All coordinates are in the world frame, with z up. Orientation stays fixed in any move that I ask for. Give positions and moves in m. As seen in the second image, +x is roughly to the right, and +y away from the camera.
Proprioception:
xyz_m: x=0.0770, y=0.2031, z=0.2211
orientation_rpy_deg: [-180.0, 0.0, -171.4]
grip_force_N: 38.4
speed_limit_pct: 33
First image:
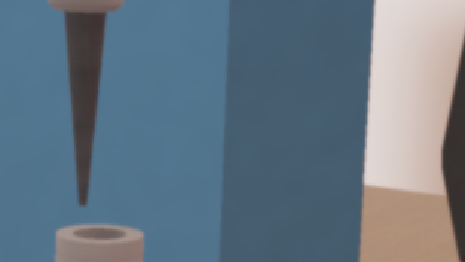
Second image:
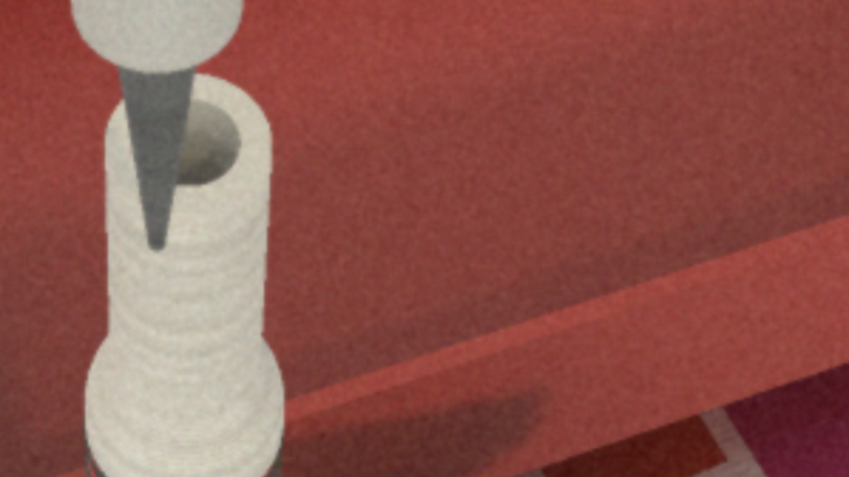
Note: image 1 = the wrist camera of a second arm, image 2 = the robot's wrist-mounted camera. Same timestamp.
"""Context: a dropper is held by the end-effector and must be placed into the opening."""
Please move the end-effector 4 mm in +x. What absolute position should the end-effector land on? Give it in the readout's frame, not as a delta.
x=0.0810, y=0.2031, z=0.2211
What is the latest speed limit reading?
33%
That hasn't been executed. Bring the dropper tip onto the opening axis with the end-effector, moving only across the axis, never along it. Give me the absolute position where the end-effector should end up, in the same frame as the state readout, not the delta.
x=0.0781, y=0.2128, z=0.2211
